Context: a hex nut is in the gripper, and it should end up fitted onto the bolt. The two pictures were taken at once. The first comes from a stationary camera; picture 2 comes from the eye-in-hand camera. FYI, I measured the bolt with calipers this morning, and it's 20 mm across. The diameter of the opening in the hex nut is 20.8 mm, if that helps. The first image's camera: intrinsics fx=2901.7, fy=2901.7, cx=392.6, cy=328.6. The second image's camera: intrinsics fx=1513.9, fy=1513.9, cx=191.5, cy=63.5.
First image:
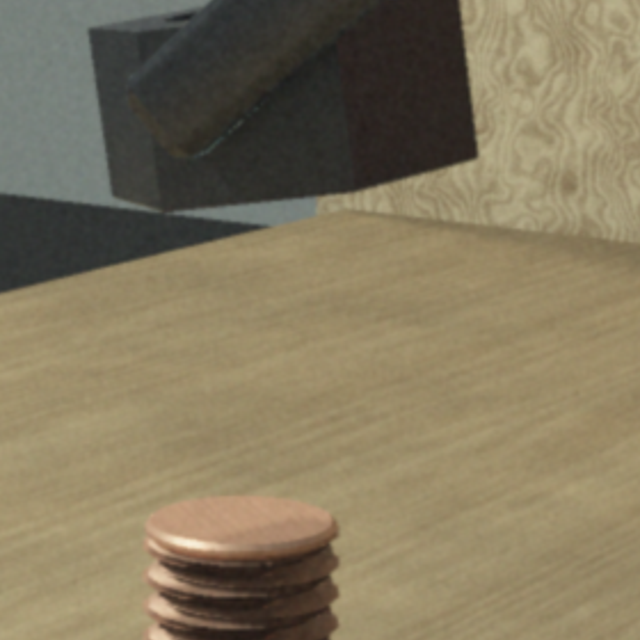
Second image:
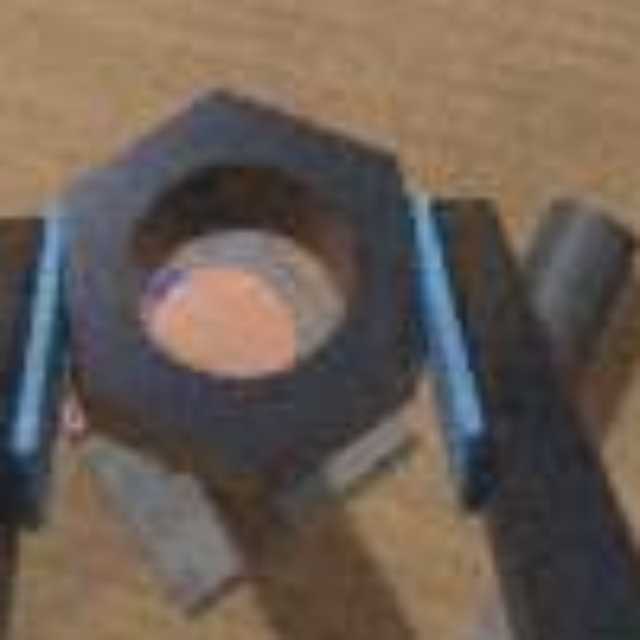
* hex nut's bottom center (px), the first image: (293, 179)
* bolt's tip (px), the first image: (241, 519)
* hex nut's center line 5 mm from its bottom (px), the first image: (286, 128)
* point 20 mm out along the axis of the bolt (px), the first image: (243, 323)
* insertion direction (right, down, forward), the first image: [-0.02, 0.98, 0.20]
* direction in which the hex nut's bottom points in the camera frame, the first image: [0.13, 0.98, 0.17]
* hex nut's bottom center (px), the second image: (242, 325)
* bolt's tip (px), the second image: (223, 341)
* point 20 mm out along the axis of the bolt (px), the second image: (219, 311)
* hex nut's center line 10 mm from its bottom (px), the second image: (240, 291)
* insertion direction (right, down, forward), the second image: [0.04, 0.34, 0.94]
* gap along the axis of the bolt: 34 mm
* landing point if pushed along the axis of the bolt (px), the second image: (244, 376)
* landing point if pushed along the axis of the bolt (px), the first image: (289, 516)

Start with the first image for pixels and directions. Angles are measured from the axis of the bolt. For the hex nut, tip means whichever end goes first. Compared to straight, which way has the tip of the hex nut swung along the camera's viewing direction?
Toward the camera

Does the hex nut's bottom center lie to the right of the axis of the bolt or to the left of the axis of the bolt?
right

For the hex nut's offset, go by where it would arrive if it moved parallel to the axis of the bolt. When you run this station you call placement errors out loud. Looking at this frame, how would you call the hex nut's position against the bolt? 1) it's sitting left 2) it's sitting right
2

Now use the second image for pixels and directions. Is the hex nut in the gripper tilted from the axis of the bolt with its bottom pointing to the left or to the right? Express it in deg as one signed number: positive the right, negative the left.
0

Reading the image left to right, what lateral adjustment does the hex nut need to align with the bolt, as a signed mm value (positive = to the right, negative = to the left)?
-3 mm

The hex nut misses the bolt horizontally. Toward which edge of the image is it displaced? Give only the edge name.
right
